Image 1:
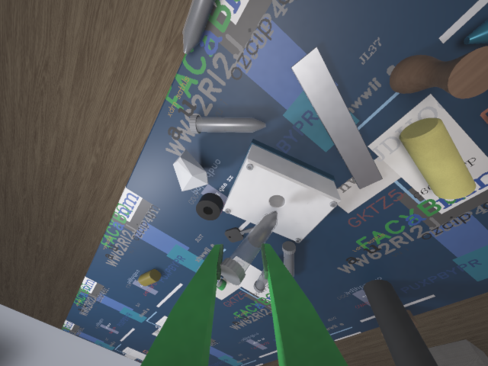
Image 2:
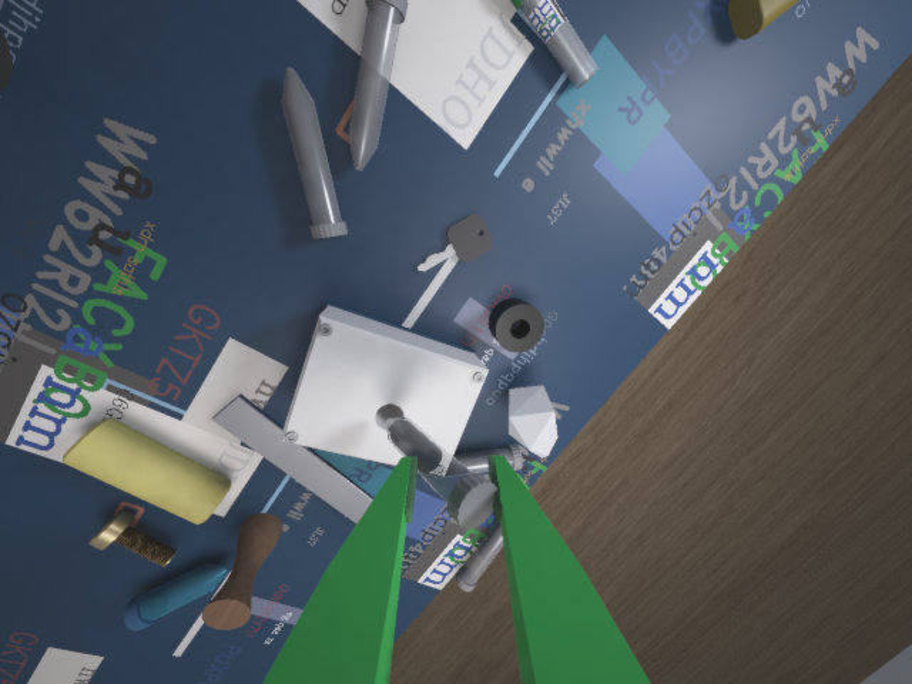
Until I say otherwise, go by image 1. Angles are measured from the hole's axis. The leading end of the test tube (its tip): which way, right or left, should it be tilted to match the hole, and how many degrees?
Left, 23°

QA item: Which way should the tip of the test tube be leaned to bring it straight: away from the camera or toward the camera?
The tip should be leaned 3° toward the camera.

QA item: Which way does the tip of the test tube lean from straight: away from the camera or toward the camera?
The tip leans 3° away from the camera.

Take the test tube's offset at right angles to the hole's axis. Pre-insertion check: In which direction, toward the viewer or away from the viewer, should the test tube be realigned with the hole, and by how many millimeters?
Toward the viewer, 4 mm
